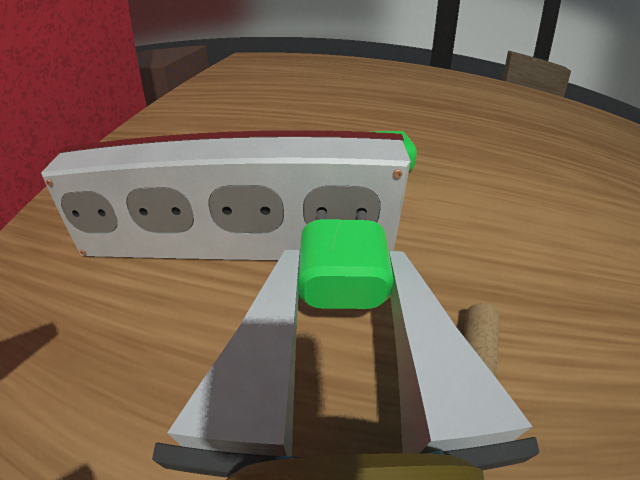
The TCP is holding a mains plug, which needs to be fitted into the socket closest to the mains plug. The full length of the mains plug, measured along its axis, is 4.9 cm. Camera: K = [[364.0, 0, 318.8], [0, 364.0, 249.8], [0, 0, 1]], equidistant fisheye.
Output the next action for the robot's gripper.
It's lined up and straight, so guide it straight in.
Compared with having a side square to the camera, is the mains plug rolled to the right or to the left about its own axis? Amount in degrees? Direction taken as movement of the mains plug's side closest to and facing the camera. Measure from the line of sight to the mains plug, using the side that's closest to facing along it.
right, 5°
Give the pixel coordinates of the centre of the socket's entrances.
[341, 211]
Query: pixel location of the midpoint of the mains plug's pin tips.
[341, 213]
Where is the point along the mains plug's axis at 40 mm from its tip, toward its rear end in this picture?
[345, 276]
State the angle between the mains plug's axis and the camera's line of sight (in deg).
38°
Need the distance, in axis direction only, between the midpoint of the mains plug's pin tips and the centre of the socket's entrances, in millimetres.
1.4 mm
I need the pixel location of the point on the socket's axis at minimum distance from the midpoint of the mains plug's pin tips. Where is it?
[341, 213]
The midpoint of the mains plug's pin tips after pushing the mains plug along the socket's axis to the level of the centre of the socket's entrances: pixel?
[341, 211]
